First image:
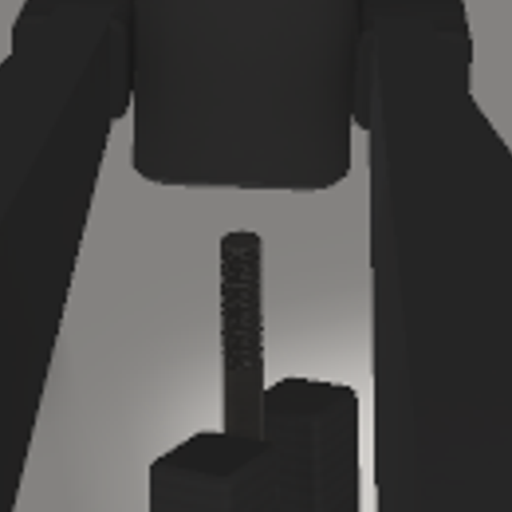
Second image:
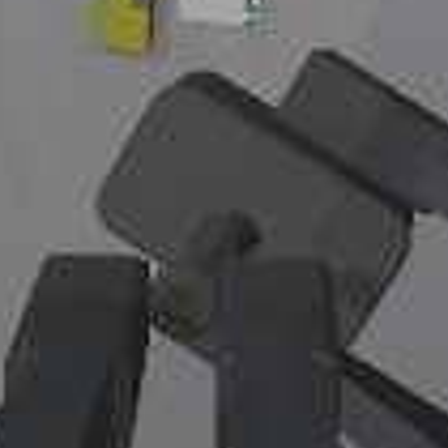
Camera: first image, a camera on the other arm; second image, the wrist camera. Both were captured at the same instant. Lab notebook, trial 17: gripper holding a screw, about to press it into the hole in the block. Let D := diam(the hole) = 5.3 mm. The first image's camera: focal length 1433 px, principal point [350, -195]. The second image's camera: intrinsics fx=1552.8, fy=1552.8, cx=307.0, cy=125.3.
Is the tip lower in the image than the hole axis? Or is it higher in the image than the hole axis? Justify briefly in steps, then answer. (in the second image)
Tip at [219, 230], hole at [234, 236]
Gap along the axis ≈ 11.7 mm
Pushed straight in, it lands at [234, 207]
Its miss has a component of 29.3 px up in the image
Scale that way ≈ 9.51 px/mm
Offset = 29.3 / 9.51 = 3.1 mm
Final answer: Higher

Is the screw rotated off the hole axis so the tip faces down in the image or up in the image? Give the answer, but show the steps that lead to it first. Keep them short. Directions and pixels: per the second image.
Tip at [219, 230]
20 mm back along its center line: [187, 294]
If it were straight, that would be at [188, 280]
The difference has a component of 13.6 px down in the image
At about 11.76 px/mm, that's 13.6 / 11.76 = 1.2 mm
Its tail end leans asin(1.2 / 20) = 3° that way, so its tip points up in the image
Final answer: Up

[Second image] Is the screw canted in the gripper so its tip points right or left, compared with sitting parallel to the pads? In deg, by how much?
Right, 6°

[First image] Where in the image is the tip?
[240, 238]

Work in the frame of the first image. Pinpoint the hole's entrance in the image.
[273, 123]

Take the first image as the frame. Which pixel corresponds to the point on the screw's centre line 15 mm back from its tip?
[243, 393]

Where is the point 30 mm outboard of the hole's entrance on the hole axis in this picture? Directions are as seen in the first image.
[261, 434]

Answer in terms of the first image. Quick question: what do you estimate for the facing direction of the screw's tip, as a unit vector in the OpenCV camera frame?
[-0.01, -1.00, -0.09]

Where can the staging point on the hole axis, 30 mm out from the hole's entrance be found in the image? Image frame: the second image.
[191, 311]

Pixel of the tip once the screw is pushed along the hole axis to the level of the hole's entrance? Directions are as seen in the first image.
[245, 116]

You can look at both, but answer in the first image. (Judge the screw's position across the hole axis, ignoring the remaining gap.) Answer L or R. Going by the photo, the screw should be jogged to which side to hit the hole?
R
